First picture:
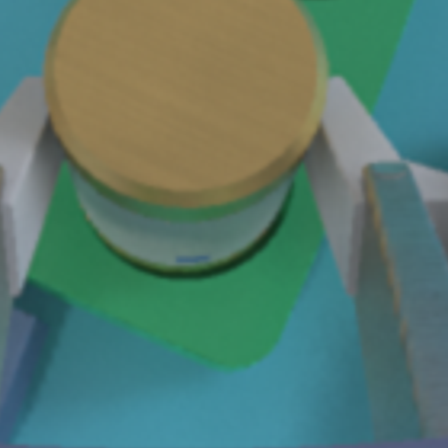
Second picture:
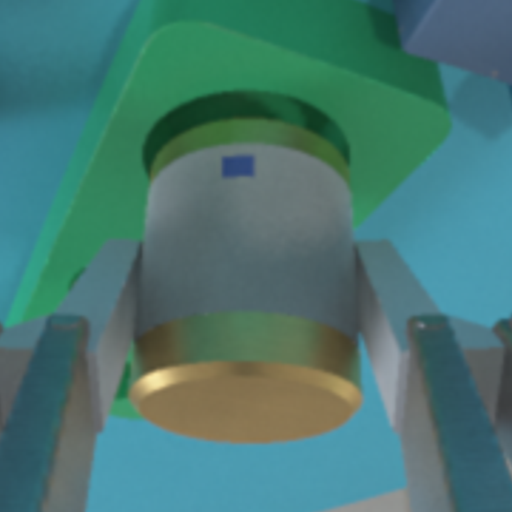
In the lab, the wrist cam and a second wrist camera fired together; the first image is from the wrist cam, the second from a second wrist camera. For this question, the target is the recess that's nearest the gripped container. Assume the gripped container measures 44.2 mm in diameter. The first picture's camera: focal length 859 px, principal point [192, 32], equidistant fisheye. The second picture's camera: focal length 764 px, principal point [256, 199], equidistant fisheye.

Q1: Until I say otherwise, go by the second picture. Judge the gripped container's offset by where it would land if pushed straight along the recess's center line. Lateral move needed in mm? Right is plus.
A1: -1.0 mm

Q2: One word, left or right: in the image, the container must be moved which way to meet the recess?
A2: left

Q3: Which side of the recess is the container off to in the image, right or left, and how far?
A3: Right, 1.0 mm
